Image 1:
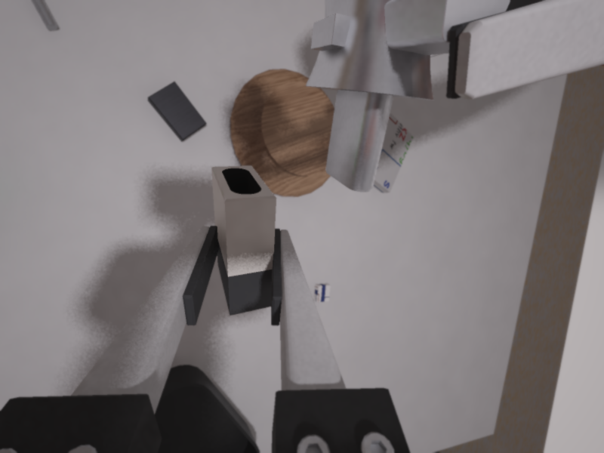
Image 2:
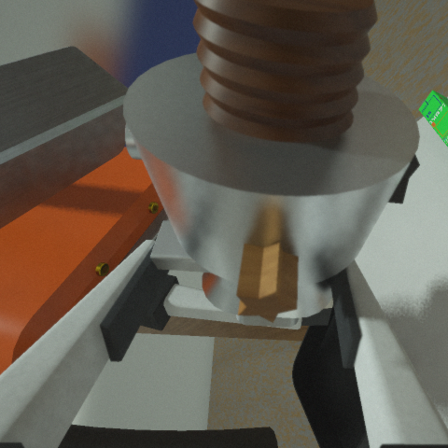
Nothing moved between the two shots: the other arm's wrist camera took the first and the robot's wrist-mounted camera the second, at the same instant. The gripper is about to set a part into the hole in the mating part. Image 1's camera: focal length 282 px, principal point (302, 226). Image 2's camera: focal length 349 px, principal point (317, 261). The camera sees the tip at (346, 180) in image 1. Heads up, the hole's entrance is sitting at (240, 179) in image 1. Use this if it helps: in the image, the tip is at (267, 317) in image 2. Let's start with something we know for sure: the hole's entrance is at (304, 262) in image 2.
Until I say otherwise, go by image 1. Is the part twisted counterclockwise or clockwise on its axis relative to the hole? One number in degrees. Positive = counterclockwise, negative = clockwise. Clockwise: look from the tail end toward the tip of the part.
-3

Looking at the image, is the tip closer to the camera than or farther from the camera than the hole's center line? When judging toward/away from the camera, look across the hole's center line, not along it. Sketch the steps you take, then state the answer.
Image 1: tip at (346, 180), hole at (240, 179)
Image 2: tip at (267, 317), hole at (304, 262)
Let g be the gap along the axis, d the offset away from image 1's camera, and s the offset to the right in image 1
s ≈ 26.9 mm
In image 1 it looks 0.4 mm out along the axis: 0.94 g + 0.33 d - 0.06 s = 0.4
In image 2 it looks -8.9 mm across the axis (right is positive): 0.97 d - 0.25 s = -8.9
Solving: g = 2.9 mm, d = -2.2 mm
Final answer: closer

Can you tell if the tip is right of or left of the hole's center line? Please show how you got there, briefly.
Tip at (346, 180), hole at (240, 179)
Gap along the axis ≈ 3.1 mm
Pushed straight in, it lands at (344, 191)
Its miss has a component of 104.9 px right
Scale that way ≈ 3.9 px/mm
Offset = 104.9 / 3.9 = 26.9 mm
Final answer: right

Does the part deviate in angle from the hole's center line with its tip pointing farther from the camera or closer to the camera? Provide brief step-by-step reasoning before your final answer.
If it were straight, the part would be seen about 72° from end-on
It's seen about 75° from end-on
Its tail end leans 75 - 72 = 3° farther from the camera, so its tip points closer to the camera
Final answer: closer
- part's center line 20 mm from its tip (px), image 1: (362, 92)
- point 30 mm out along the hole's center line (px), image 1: (238, 41)
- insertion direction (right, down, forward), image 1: [-0.09, 0.88, 0.47]
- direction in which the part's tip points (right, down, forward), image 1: [-0.11, 0.90, 0.43]
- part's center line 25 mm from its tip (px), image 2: (270, 267)
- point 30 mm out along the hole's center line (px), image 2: (312, 195)
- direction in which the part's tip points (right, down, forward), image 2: [-0.14, 0.61, 0.78]
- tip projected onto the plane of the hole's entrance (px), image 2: (267, 322)

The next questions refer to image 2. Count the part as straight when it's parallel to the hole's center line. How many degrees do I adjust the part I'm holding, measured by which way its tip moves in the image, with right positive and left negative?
2°

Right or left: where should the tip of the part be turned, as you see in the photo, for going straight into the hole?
right

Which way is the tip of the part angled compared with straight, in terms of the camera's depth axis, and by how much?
Away from the camera, 2°
